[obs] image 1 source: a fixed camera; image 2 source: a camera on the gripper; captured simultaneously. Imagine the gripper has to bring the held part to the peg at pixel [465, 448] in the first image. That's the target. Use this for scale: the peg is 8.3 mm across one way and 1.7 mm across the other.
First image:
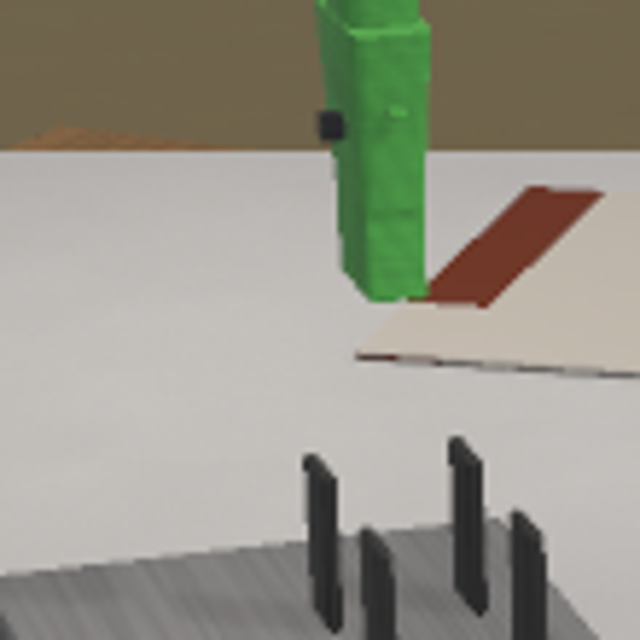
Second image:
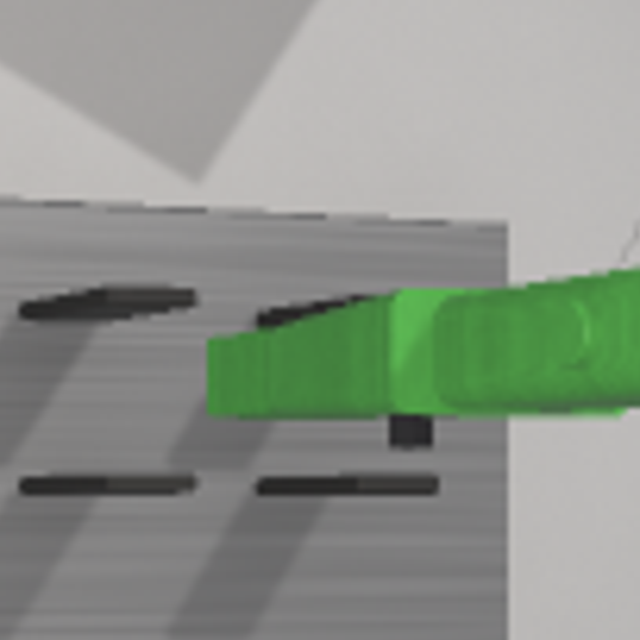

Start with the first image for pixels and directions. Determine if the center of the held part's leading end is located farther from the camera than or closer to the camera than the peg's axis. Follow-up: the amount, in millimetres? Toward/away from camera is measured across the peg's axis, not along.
closer, 2.2 mm
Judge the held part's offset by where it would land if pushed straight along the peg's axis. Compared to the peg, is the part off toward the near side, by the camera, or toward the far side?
Toward the near side, 2.2 mm.
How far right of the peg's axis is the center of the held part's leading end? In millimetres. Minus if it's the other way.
-7.4
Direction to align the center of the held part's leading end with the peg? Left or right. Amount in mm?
right, 7.4 mm
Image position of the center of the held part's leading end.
(383,284)
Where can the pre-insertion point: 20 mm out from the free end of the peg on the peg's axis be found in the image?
(457,256)
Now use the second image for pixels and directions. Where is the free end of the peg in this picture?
(155,296)
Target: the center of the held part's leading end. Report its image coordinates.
(280,379)
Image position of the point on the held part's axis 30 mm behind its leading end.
(541,350)
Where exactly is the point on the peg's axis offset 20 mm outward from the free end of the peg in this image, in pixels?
(290,272)
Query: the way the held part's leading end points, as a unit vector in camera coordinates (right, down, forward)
[-0.35, 0.00, 0.94]
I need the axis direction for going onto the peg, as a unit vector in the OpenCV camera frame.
[-0.35, 0.00, 0.94]
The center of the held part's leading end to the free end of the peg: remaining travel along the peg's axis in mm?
18.1 mm
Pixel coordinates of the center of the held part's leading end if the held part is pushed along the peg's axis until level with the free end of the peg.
(159,392)
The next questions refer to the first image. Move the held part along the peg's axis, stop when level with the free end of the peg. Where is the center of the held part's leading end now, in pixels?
(391,457)
